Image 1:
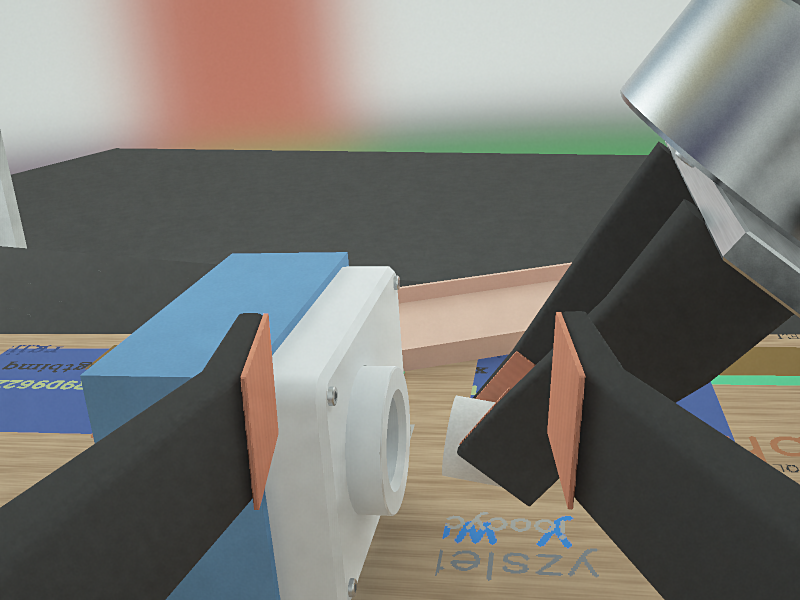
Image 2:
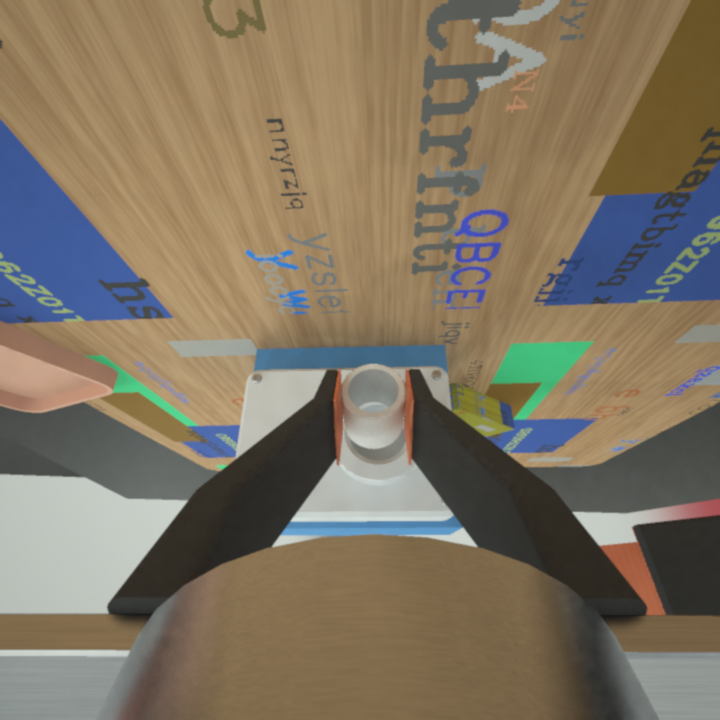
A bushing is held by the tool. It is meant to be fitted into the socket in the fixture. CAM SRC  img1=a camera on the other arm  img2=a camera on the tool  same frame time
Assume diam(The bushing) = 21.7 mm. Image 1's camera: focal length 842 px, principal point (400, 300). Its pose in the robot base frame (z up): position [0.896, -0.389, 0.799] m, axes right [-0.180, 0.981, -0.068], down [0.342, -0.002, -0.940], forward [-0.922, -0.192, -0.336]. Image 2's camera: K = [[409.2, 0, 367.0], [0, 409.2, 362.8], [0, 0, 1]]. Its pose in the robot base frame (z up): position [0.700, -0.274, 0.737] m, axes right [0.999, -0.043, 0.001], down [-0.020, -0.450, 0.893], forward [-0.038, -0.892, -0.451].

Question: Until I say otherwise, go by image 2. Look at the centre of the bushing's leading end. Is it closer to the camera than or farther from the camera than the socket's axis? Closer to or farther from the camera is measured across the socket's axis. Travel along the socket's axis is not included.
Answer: Closer

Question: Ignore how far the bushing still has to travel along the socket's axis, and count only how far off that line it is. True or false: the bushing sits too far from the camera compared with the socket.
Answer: False
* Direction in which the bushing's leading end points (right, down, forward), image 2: [0.01, 0.59, 0.81]

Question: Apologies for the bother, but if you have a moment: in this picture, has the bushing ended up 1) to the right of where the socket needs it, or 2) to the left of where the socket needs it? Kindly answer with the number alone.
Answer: 2

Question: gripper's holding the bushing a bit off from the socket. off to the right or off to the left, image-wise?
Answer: to the left
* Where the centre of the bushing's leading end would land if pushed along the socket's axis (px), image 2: (374, 433)
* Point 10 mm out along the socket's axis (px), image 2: (377, 422)

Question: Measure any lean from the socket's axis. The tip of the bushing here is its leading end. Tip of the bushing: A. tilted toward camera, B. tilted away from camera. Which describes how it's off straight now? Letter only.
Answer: A

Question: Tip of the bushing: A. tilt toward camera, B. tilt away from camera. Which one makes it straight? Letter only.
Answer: B
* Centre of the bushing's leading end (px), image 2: (373, 421)
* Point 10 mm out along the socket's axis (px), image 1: (433, 441)
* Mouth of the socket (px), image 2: (378, 430)
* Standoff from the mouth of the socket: 14.3 mm
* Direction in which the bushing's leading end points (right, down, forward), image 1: [-0.97, -0.16, 0.16]
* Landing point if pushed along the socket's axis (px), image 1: (397, 433)
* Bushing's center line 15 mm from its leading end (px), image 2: (373, 400)
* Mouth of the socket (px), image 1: (397, 440)
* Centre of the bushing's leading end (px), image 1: (449, 435)

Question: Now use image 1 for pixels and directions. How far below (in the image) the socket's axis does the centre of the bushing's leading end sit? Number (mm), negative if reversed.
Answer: -1.7

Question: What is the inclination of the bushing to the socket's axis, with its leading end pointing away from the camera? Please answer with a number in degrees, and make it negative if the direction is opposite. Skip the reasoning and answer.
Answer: -3

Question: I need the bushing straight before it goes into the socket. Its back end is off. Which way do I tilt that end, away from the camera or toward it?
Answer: Toward the camera.
